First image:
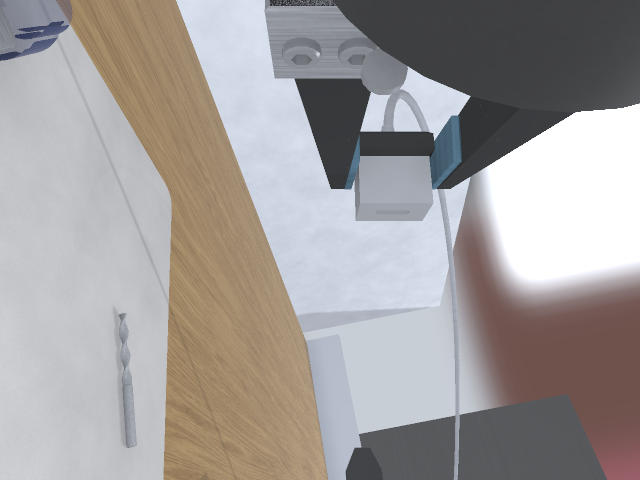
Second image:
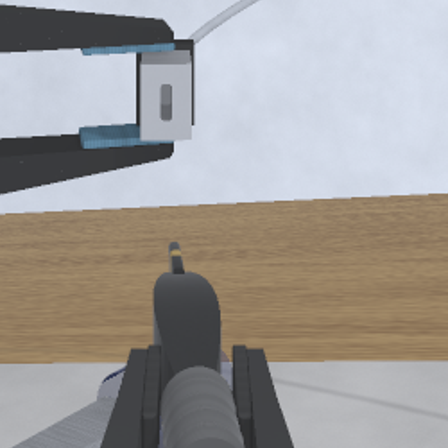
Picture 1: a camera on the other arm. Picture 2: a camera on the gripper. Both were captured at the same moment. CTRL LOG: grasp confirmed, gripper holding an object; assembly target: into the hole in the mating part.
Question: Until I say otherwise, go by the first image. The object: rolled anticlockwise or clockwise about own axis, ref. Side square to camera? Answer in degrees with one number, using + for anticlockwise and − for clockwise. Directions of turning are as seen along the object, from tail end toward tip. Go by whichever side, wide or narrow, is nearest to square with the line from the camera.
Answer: -6
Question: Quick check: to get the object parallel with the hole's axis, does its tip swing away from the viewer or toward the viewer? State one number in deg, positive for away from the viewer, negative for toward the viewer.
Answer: 3
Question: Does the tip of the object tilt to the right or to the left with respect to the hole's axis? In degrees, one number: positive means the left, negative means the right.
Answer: 2
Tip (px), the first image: [362, 447]
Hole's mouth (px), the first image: [392, 212]
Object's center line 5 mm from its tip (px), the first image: [363, 468]
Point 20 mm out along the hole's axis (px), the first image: [396, 275]
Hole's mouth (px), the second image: [166, 102]
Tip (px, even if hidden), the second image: [172, 254]
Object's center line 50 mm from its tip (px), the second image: [194, 388]
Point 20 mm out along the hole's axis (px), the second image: [167, 126]
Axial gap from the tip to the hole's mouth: 65.9 mm
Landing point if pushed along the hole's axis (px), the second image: [166, 144]
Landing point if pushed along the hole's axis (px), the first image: [354, 212]
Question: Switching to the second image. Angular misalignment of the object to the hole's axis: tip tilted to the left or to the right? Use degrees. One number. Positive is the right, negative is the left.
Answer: -3
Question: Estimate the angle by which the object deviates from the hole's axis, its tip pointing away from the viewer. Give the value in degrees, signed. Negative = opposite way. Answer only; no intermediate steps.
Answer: 2
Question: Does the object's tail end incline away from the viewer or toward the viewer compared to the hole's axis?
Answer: Toward
